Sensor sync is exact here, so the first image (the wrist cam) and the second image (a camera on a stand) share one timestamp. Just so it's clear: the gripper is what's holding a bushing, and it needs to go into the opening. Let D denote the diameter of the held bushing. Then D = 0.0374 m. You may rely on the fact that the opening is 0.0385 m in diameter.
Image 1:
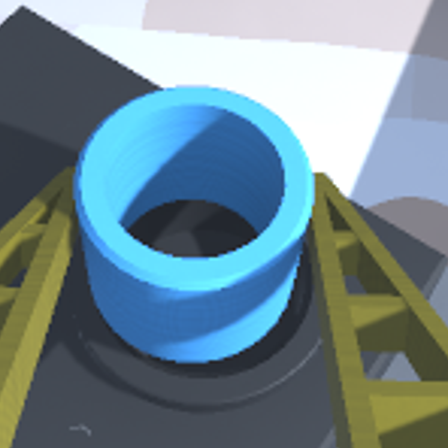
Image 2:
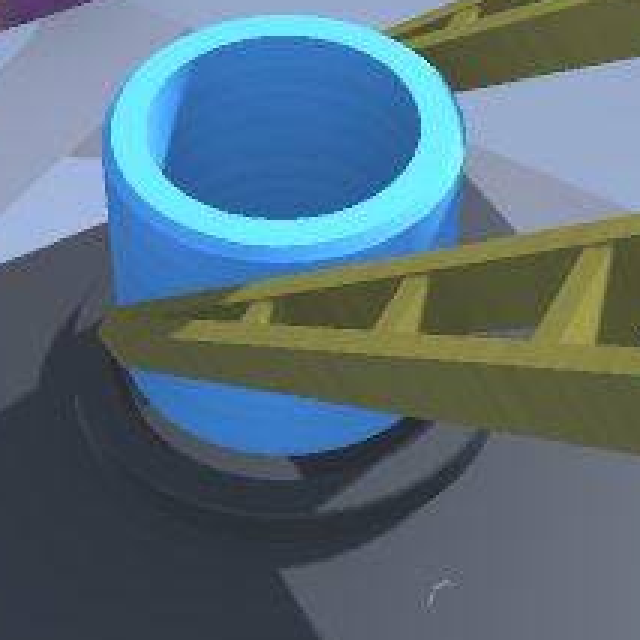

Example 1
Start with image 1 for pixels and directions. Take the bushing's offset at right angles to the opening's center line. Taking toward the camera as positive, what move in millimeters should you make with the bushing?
-1.0 mm
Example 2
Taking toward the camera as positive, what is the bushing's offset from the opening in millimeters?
1.0 mm
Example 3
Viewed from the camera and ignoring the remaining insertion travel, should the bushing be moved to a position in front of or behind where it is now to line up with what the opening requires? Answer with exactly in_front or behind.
behind
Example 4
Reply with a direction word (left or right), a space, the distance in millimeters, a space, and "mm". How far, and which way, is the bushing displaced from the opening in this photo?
left 2.2 mm
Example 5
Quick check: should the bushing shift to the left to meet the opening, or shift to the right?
It should shift to the right.
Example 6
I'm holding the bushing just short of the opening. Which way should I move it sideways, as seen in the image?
Right.
